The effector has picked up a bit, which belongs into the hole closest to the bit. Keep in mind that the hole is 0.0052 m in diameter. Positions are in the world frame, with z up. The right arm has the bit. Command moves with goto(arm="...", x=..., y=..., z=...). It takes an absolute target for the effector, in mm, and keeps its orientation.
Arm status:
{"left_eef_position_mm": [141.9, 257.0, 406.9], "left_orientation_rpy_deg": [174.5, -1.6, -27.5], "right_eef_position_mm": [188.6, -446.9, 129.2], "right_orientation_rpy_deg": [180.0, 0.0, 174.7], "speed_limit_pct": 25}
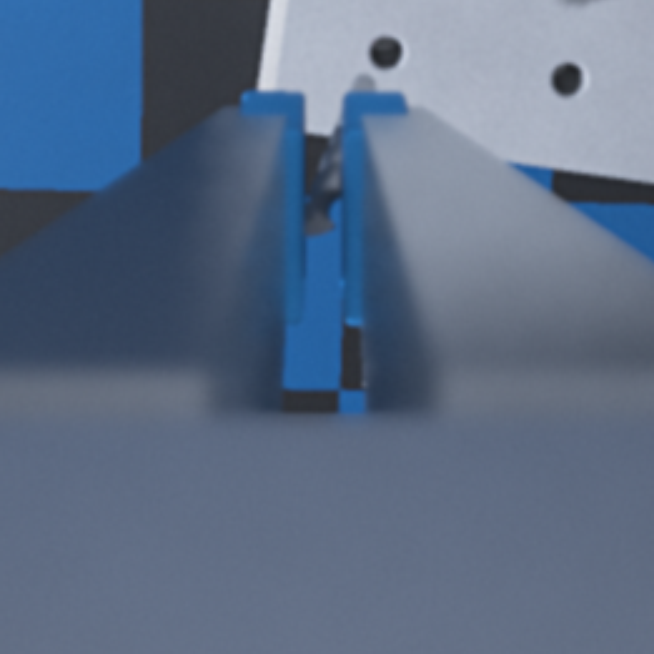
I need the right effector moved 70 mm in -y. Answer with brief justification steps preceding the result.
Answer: Now at [188.6, -446.9, 129.2]
Move by [0.0, -70.0, 0.0]
x: 188.6 + 0.0 = 188.6
y: -446.9 - 70.0 = -516.9
z: 129.2 + 0.0 = 129.2
Answer: goto(arm="right", x=188.6, y=-516.9, z=129.2)
